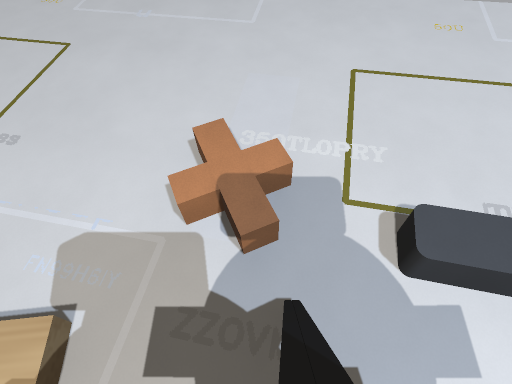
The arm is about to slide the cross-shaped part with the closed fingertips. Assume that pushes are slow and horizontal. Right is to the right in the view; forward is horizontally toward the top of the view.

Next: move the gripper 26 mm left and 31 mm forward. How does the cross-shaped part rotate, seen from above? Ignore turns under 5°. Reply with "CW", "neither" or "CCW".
CW
